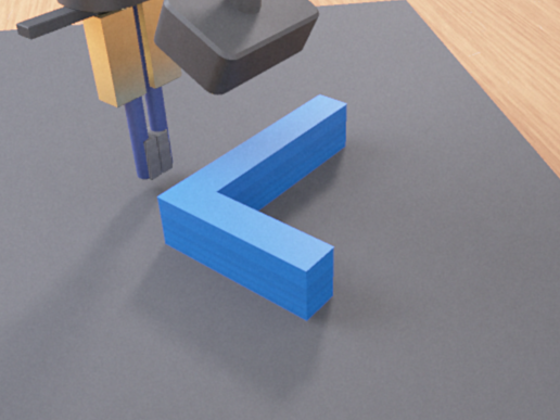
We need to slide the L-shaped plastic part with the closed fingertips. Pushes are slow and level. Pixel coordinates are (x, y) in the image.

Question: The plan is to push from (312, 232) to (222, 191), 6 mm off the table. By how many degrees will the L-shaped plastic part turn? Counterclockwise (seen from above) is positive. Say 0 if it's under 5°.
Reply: 0
